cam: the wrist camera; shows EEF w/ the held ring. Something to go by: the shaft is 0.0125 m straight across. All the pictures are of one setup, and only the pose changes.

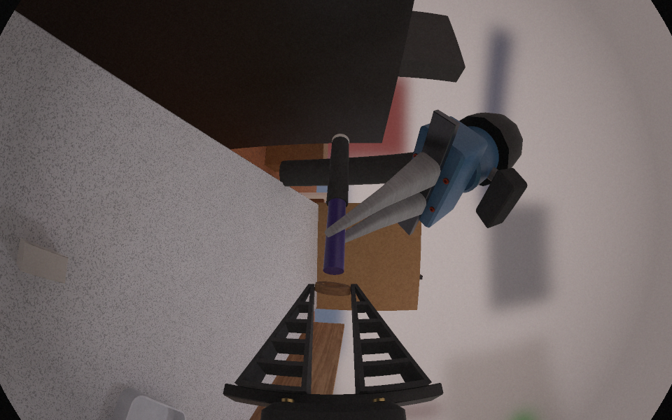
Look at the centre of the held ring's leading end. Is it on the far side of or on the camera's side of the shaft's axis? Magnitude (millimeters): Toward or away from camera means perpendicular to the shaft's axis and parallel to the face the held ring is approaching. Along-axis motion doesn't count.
4.2 mm to the far side
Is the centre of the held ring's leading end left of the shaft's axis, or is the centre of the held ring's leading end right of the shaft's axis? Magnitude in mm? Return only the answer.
0.2 mm right
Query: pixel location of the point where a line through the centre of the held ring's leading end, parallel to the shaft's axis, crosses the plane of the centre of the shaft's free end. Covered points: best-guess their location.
(333, 273)

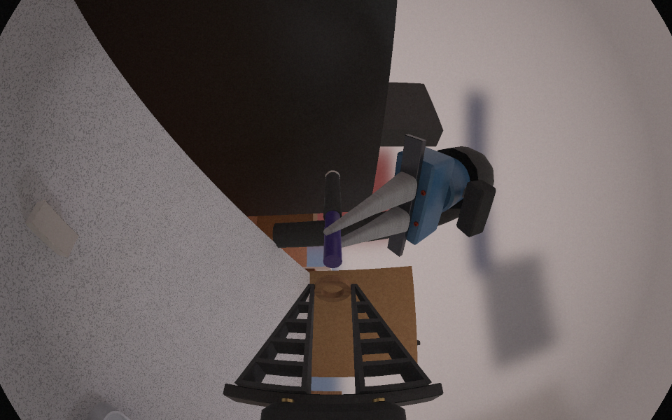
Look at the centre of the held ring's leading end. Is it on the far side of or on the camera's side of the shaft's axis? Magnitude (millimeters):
0.0 mm
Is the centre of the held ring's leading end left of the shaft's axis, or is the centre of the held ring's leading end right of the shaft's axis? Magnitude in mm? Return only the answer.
0.0 mm
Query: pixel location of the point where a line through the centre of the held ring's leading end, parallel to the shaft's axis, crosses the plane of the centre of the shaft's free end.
(332, 261)

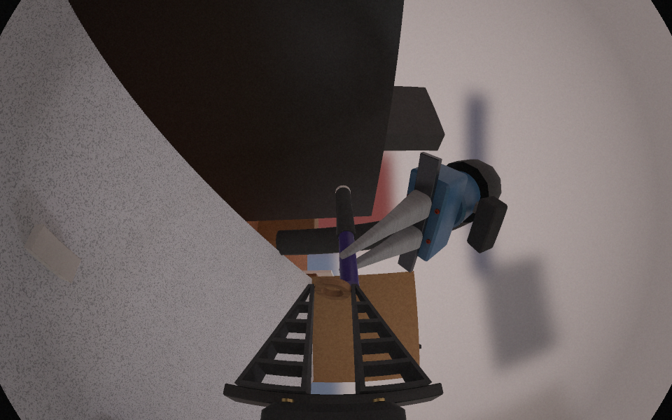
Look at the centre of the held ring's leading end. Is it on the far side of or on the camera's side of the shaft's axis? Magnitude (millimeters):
10.5 mm to the camera's side
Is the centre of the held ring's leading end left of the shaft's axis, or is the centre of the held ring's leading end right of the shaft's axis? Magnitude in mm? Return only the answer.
10.2 mm left
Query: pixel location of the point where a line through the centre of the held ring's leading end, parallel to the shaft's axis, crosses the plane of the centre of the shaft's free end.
(333, 277)
